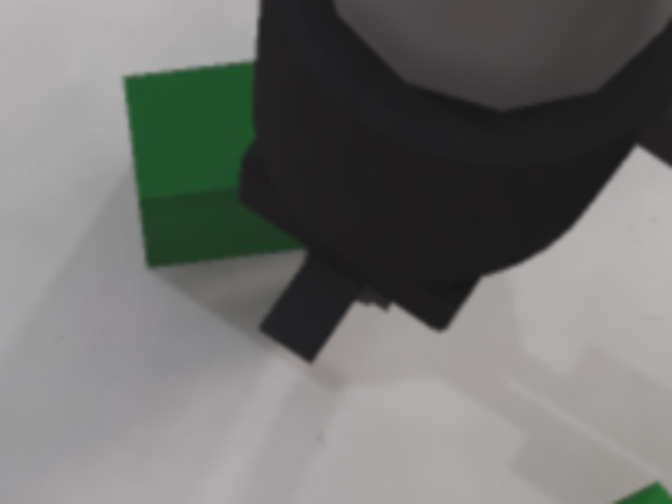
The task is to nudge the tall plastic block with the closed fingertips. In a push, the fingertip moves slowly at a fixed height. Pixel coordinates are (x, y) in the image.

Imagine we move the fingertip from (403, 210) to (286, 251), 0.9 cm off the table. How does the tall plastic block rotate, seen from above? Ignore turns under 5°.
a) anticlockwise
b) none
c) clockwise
c
